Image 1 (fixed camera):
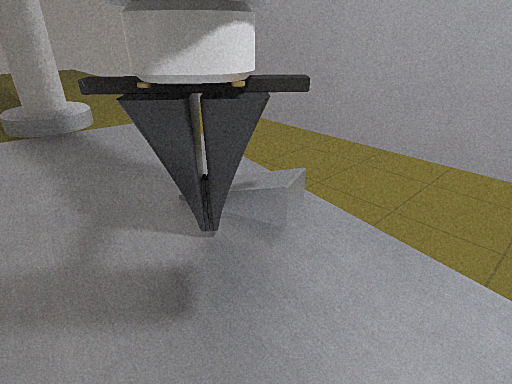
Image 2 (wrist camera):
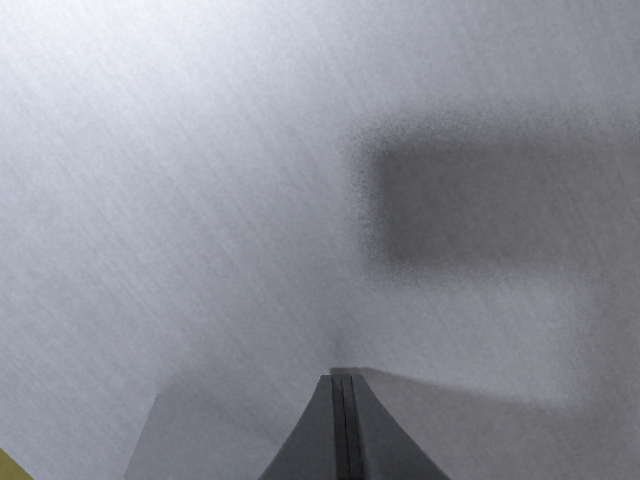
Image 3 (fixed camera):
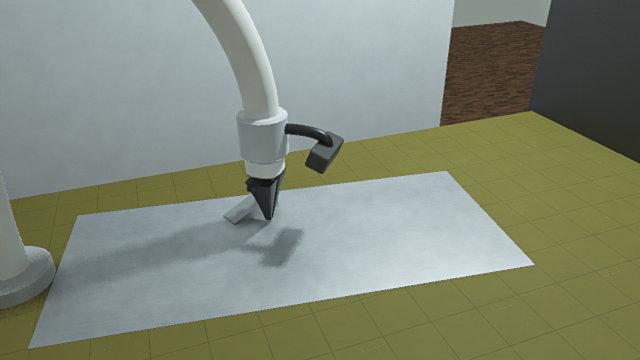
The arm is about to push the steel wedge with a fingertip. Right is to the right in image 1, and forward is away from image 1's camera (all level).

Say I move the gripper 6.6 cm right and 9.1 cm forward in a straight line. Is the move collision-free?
No
